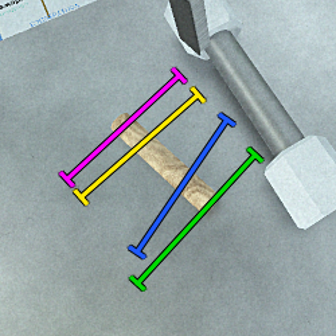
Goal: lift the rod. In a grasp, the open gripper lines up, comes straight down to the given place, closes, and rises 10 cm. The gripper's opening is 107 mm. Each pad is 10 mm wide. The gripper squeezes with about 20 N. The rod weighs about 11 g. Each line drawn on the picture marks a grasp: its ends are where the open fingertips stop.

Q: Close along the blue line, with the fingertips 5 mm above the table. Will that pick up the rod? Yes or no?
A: Yes
